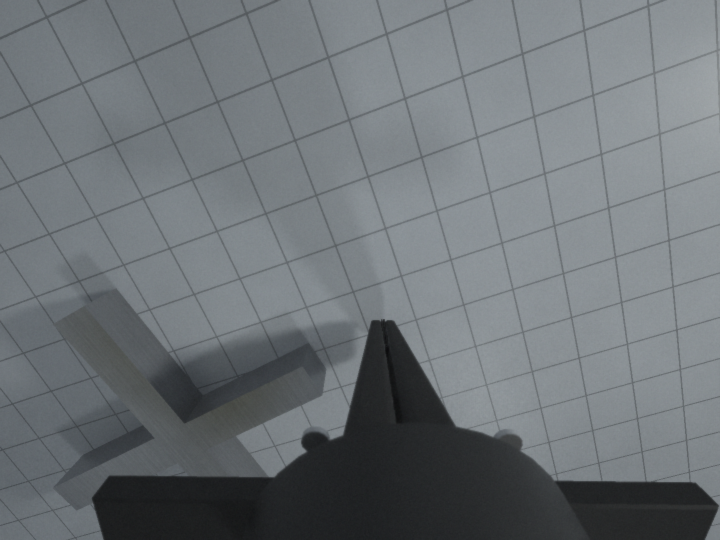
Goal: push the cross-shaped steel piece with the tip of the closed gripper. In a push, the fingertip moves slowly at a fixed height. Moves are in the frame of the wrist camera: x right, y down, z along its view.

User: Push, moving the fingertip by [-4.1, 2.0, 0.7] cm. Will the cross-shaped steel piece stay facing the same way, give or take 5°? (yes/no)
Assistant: yes

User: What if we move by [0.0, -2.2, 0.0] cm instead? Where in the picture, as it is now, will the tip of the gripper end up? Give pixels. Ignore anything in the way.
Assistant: [381, 282]
